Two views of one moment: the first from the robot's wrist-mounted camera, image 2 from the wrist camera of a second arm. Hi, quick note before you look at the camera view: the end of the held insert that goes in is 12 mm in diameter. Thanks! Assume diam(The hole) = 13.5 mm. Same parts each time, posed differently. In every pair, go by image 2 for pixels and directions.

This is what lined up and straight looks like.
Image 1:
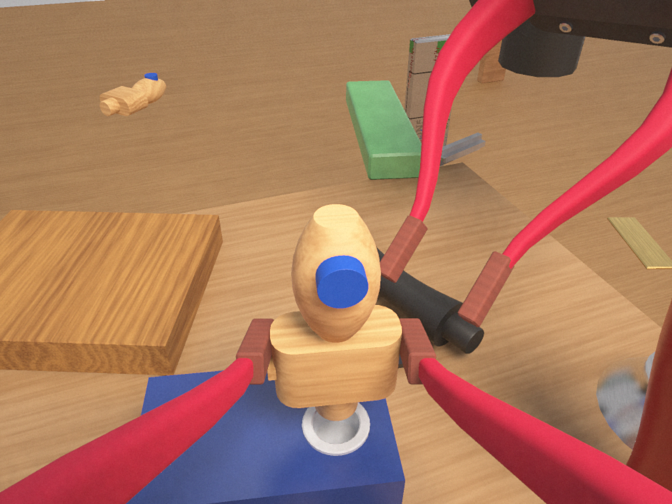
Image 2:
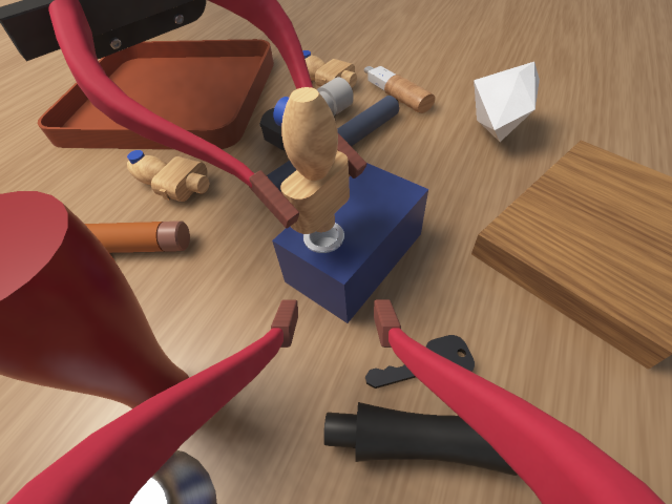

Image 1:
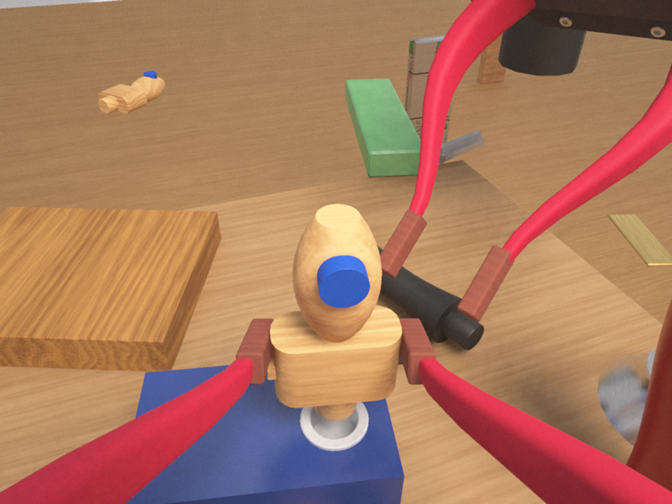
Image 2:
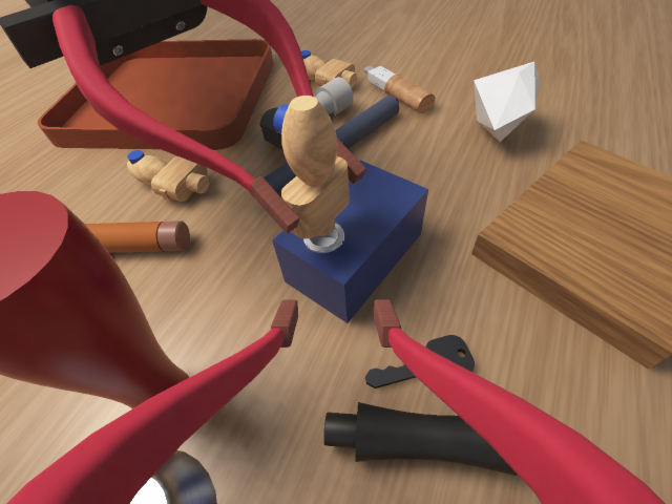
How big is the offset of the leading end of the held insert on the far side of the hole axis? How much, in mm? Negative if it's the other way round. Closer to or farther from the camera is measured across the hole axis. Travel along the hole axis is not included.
0

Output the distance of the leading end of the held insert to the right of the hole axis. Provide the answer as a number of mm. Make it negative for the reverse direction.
0

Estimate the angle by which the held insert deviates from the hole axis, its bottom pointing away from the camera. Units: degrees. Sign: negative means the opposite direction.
0

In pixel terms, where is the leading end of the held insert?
(322, 226)

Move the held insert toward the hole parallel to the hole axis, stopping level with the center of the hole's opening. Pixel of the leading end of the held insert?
(323, 235)

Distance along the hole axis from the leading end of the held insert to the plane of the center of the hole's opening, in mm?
6 mm

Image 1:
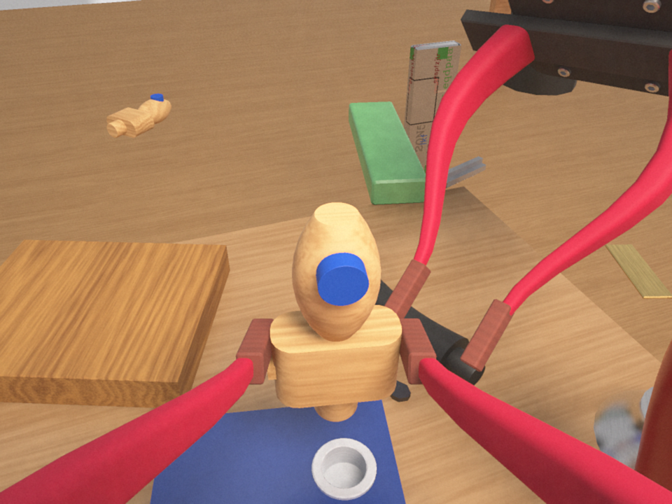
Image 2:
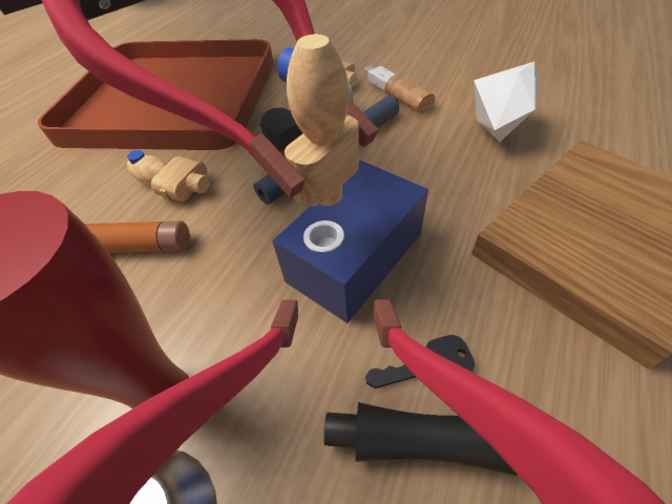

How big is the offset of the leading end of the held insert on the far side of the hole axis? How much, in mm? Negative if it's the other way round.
-1

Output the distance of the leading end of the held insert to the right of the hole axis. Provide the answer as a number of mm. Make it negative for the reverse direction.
4

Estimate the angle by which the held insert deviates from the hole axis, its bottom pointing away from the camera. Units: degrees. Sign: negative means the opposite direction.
1

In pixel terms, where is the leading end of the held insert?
(328, 196)

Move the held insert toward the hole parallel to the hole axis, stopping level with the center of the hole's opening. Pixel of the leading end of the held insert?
(332, 235)

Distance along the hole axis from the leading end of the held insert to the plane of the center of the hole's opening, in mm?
25 mm

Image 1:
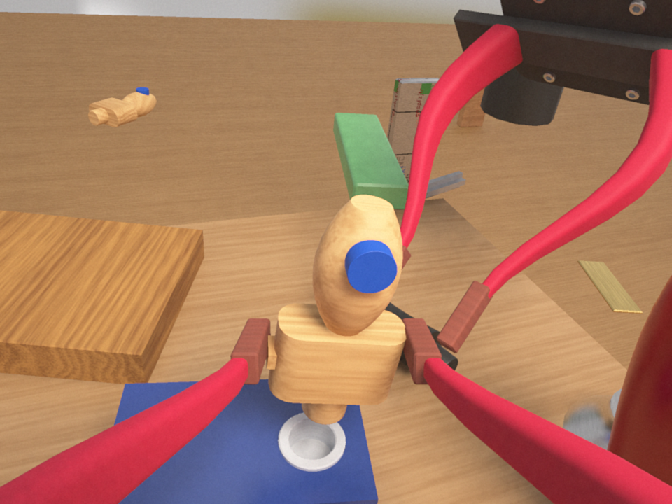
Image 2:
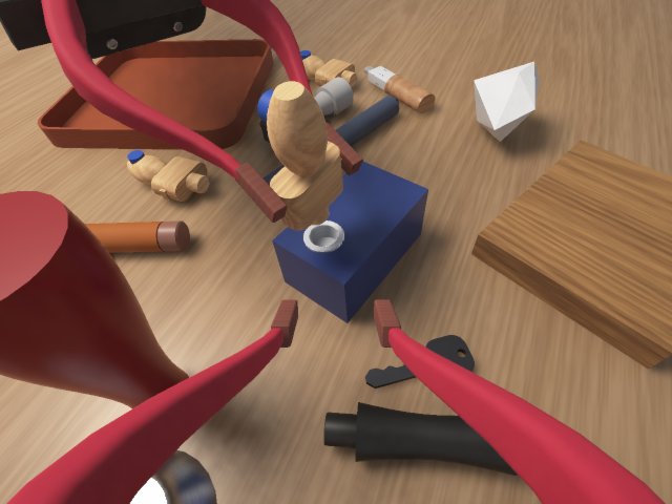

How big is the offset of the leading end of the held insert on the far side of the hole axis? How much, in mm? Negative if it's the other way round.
0

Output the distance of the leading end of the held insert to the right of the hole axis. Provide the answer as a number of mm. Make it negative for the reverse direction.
-2

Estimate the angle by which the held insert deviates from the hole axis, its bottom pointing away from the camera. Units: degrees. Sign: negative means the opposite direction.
6

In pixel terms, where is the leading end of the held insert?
(315, 214)

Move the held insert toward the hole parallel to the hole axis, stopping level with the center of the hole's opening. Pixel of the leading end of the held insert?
(318, 236)

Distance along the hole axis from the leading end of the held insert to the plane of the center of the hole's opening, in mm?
15 mm

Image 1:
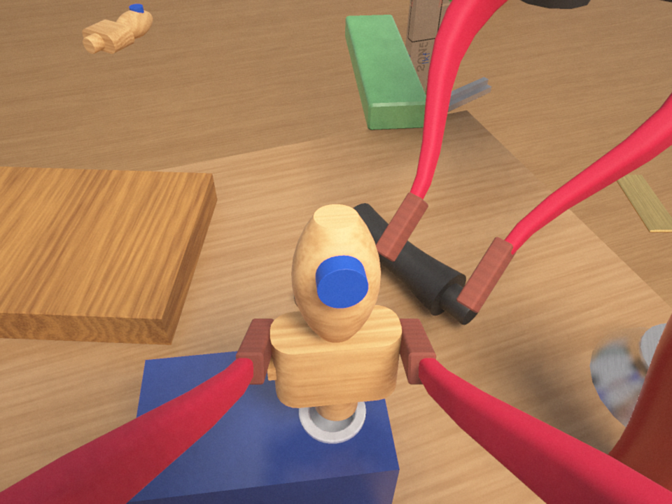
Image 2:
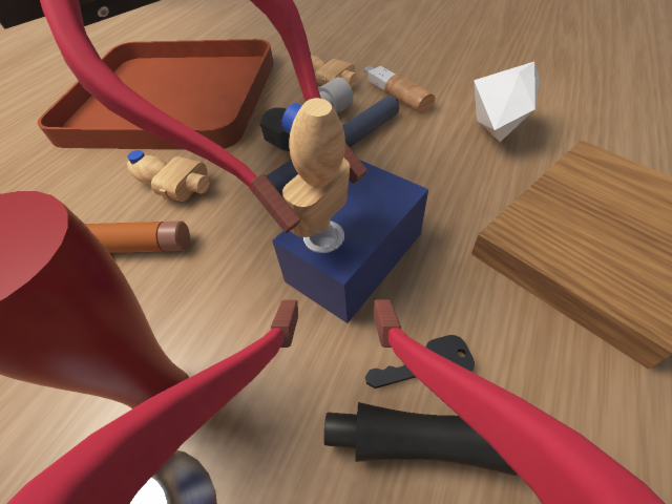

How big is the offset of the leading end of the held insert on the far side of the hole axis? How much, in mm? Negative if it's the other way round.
1

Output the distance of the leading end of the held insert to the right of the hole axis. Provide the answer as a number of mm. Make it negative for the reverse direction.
-2

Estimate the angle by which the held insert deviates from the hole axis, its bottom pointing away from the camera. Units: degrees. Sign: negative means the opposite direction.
6

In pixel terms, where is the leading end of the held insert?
(317, 223)

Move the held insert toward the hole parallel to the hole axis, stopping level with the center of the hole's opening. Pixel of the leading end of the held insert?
(318, 233)

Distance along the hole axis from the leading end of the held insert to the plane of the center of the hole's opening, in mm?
7 mm

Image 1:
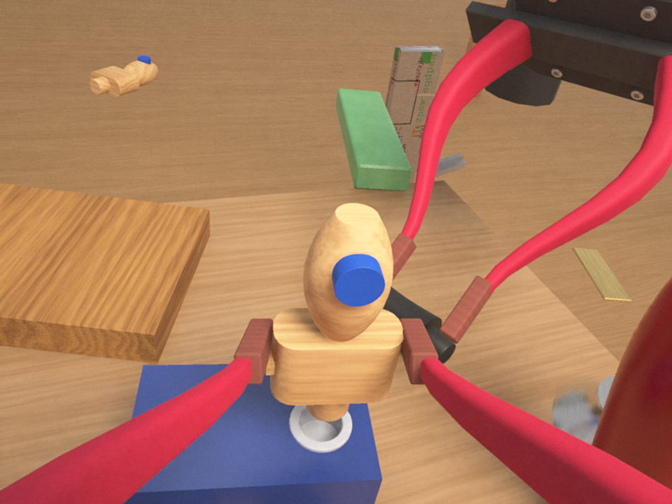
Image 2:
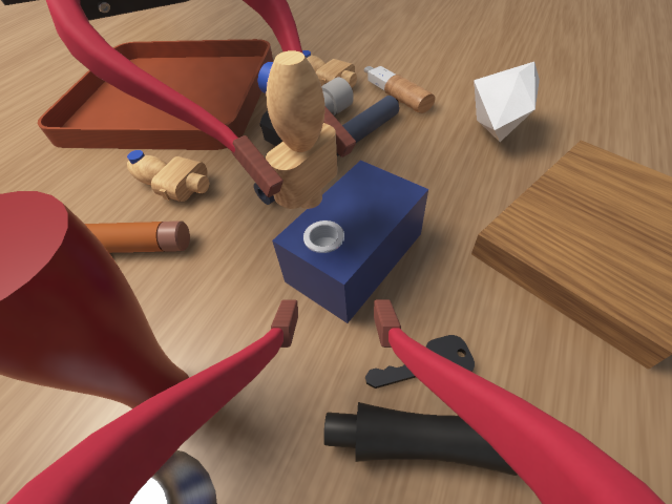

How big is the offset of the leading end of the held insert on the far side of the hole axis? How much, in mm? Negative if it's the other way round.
6

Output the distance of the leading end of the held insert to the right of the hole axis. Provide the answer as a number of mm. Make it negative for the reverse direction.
-4

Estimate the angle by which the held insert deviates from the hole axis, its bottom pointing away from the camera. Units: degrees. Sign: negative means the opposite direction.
1

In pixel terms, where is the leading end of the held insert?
(308, 199)

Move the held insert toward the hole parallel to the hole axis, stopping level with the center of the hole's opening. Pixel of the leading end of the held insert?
(313, 227)

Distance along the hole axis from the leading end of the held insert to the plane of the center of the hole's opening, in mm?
19 mm
